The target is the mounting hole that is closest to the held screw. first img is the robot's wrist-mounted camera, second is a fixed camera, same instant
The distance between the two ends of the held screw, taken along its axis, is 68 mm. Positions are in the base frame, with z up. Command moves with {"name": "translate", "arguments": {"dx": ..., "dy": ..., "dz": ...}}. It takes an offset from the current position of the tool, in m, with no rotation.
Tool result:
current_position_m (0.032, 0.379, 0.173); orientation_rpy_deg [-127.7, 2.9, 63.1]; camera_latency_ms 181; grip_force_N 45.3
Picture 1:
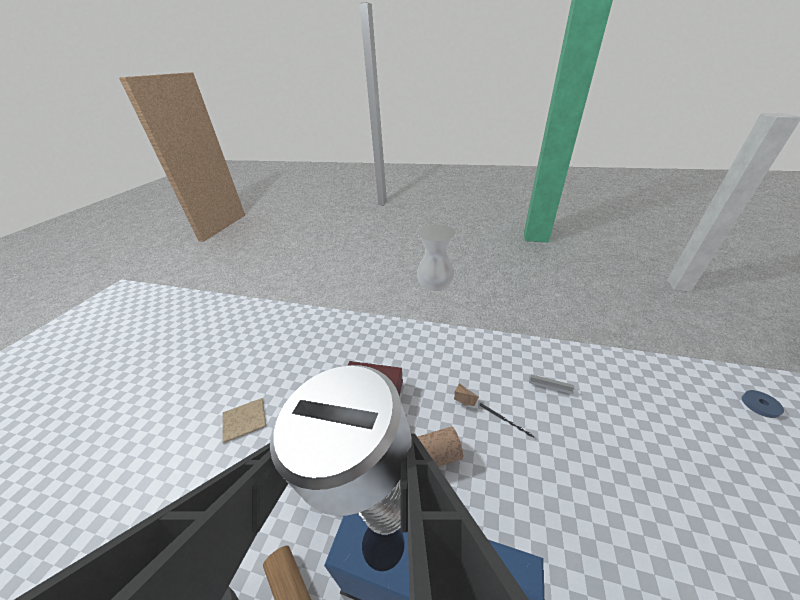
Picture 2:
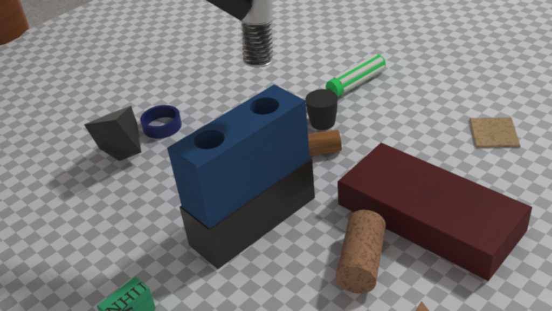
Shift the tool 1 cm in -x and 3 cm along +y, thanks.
{"name": "translate", "arguments": {"dx": -0.010, "dy": 0.030, "dz": 0.000}}
